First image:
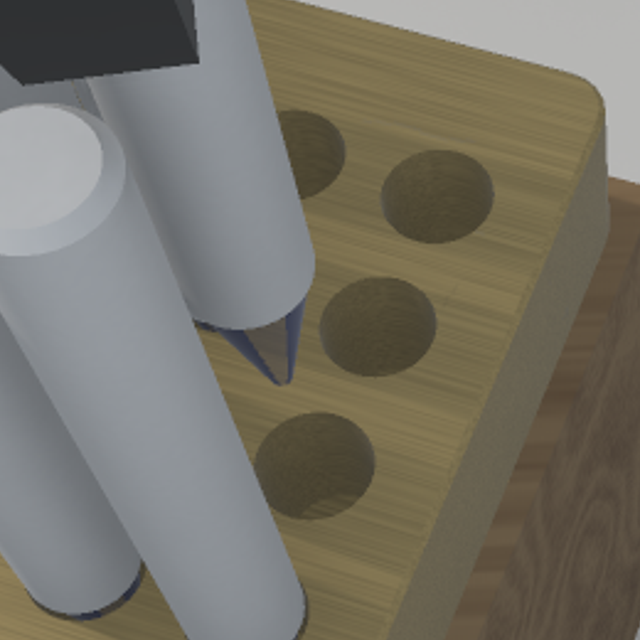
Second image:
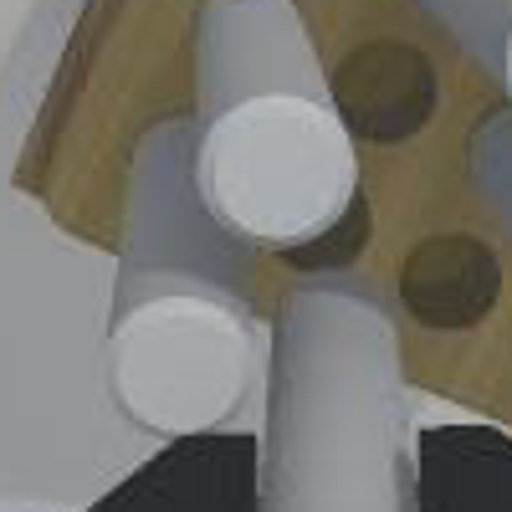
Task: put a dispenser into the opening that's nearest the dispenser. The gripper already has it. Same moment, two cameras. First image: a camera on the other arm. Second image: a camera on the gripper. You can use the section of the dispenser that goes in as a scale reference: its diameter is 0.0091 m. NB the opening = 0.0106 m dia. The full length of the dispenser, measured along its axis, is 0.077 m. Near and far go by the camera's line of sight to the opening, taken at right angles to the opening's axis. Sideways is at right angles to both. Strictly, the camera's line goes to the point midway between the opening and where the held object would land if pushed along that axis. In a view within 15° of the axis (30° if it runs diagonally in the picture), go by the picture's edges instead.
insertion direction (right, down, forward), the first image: [0.02, 0.41, 0.91]
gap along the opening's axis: 14.9 mm
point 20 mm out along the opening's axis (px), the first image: (272, 342)
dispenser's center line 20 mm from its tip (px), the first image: (235, 243)
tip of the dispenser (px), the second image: (331, 264)
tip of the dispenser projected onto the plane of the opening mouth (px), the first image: (312, 464)
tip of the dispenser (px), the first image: (281, 375)
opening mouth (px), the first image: (314, 465)
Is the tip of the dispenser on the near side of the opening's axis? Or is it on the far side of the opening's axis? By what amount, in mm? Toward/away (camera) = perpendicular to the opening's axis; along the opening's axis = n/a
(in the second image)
0.1 mm to the near side
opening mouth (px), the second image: (319, 223)
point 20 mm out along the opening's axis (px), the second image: (334, 282)
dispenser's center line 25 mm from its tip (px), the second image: (334, 360)
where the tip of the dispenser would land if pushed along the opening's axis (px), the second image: (320, 221)
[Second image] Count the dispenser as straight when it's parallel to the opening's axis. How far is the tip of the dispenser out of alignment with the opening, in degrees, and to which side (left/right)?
3.9 degrees, right
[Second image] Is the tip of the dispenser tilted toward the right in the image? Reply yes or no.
yes
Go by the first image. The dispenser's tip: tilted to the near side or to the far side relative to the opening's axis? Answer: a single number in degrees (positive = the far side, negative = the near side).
3.9
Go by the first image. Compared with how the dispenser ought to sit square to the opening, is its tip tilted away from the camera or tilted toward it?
Away from the camera
